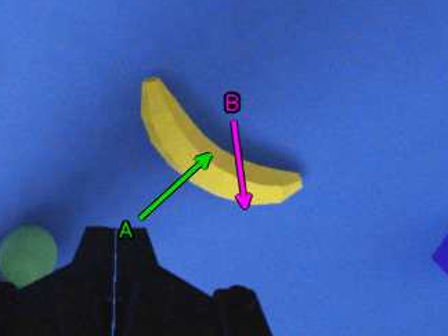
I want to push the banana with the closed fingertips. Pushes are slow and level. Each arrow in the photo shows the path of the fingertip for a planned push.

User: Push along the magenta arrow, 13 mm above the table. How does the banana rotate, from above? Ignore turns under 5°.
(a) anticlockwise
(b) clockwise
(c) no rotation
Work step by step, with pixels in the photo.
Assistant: The push goes from (233, 121) to (245, 206).
In the photo, it goes mostly down.
The center of mass is at (211, 158).
The push's line passes right of the center of mass.
Pushing down, right of the center of mass, turns it clockwise.
Answer: b
